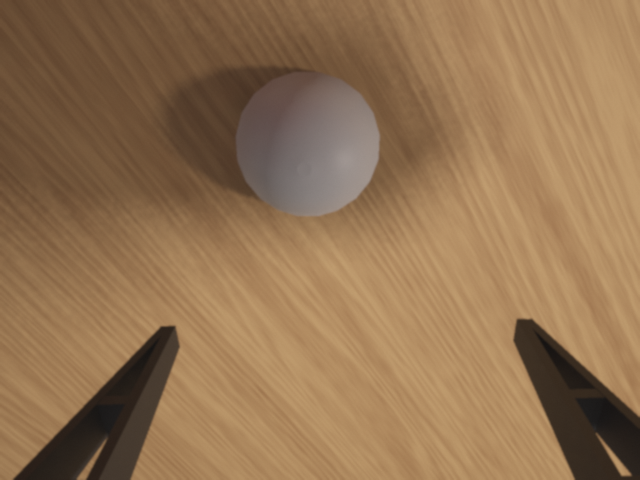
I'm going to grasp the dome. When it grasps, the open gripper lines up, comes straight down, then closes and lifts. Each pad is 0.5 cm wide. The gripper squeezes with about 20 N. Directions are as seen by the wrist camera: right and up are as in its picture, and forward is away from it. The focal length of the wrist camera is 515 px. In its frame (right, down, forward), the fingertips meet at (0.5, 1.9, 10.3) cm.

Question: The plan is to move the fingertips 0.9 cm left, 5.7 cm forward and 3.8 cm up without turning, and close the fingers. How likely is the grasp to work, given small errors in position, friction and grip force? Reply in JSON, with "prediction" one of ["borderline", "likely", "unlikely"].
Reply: {"prediction": "borderline"}
